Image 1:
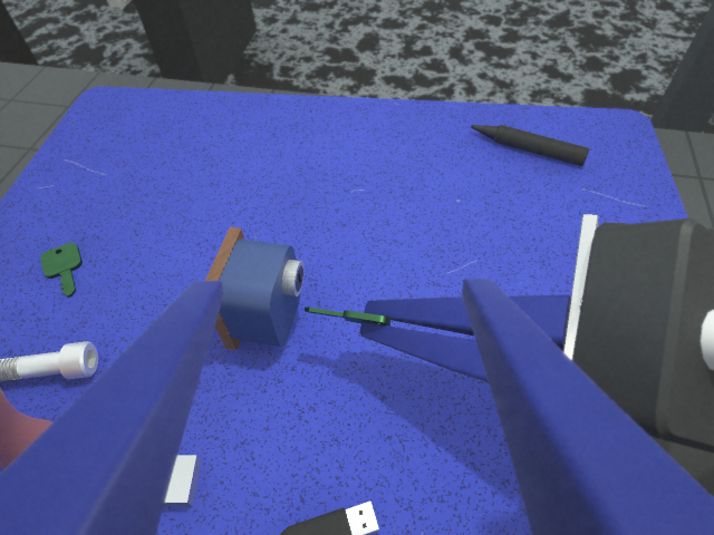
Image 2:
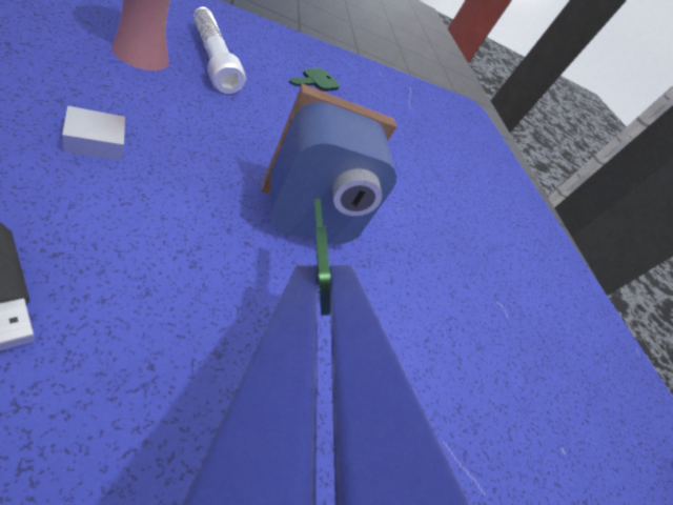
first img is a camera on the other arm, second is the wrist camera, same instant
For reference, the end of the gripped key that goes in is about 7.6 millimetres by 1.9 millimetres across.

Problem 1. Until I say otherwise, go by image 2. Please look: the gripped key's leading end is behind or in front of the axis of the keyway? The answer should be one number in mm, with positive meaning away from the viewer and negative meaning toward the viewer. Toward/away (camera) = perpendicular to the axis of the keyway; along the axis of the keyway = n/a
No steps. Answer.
-8.7
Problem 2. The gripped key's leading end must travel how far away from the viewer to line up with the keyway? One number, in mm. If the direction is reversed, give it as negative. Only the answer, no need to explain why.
+8.7
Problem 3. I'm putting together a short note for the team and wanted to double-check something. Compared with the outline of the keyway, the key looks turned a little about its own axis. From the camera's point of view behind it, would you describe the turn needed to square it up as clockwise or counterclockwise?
Clockwise
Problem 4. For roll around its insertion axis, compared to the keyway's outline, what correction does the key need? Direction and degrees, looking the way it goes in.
Clockwise 24°
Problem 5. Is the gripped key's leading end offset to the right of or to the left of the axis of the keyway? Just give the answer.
Left
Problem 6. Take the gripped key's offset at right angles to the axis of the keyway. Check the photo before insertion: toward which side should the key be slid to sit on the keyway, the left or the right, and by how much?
The right, 15.0 mm
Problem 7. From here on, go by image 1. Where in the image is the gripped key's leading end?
(304, 309)
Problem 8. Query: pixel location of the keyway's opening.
(299, 278)
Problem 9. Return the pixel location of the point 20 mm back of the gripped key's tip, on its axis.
(344, 315)
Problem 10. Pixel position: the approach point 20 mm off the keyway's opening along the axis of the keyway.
(337, 284)
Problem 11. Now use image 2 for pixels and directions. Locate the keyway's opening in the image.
(357, 198)
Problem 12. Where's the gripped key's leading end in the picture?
(317, 201)
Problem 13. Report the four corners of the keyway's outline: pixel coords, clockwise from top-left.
(359, 190), (366, 191), (356, 207), (350, 205)
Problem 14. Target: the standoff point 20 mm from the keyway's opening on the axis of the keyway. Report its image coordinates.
(364, 238)
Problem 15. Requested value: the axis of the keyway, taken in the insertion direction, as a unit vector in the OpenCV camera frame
[-0.09, -0.77, 0.63]
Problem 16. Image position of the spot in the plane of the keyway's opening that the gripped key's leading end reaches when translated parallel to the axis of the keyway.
(316, 186)
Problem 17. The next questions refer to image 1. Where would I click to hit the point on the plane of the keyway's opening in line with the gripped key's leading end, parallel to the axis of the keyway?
(290, 307)
